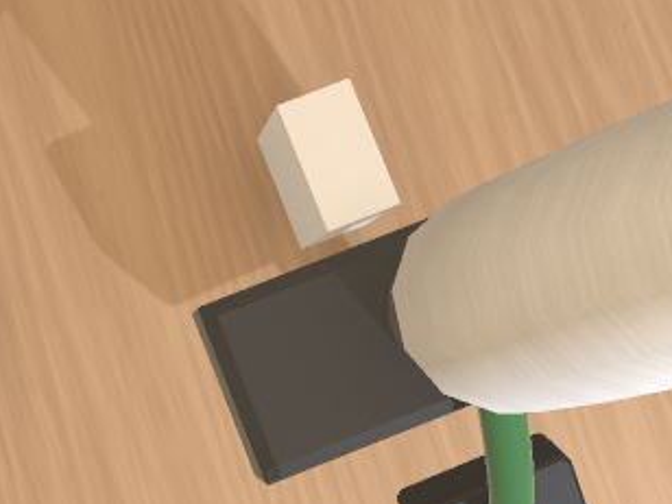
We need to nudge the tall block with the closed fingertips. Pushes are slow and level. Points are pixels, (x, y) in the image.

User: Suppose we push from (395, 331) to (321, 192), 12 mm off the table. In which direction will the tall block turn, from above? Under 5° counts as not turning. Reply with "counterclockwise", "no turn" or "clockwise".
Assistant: no turn
